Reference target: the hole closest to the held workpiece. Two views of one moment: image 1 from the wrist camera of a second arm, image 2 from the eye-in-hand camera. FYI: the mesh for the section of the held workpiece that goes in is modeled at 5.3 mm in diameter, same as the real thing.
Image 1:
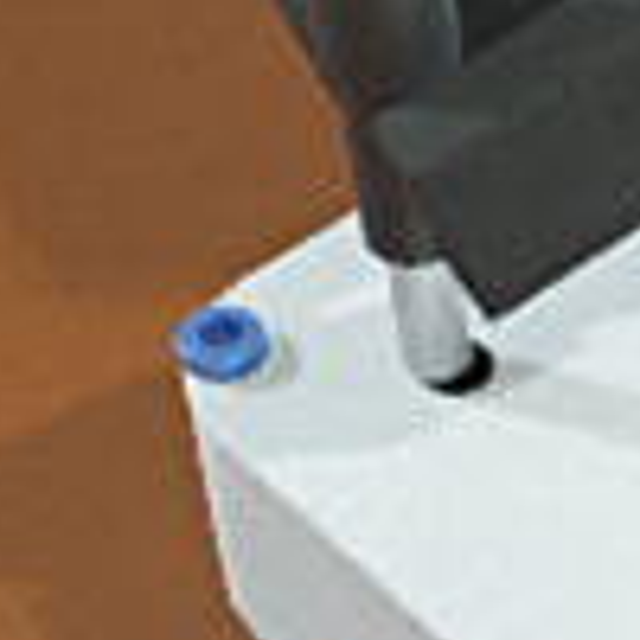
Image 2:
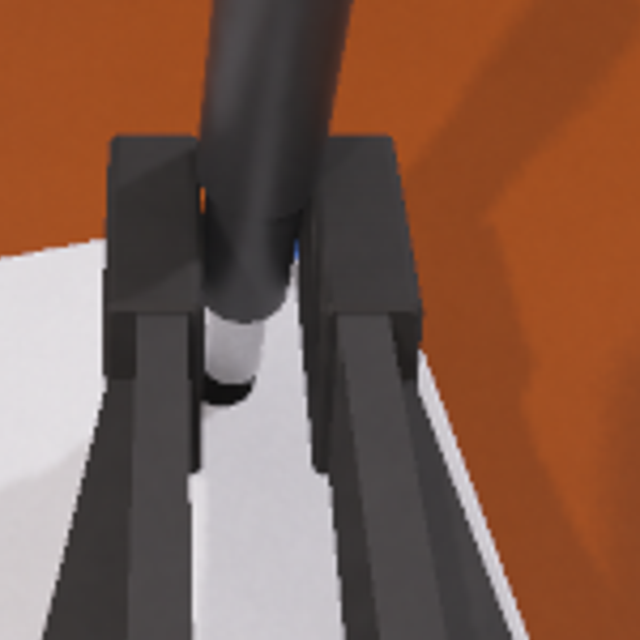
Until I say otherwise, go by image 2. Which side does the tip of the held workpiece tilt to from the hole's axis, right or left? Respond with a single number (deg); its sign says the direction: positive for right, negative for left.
-3
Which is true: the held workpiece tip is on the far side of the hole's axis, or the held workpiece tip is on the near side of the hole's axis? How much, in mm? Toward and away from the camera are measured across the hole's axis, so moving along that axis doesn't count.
Far side, 1 mm
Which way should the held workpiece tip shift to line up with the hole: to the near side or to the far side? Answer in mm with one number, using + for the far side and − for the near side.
-1
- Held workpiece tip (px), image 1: [435, 357]
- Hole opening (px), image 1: [456, 366]
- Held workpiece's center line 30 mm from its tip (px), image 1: [387, 43]
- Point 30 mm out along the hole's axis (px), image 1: [420, 67]
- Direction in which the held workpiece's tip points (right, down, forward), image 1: [0.01, 0.66, 0.75]
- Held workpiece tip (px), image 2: [231, 360]
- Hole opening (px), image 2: [221, 377]
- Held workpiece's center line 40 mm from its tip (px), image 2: [270, 84]
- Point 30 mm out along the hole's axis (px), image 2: [229, 183]
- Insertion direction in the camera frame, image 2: [0.02, 0.66, 0.75]
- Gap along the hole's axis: 1 mm
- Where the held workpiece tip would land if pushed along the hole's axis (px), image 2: [231, 365]
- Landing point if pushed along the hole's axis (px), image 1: [437, 365]
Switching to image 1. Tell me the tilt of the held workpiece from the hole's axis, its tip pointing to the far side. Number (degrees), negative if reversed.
-3
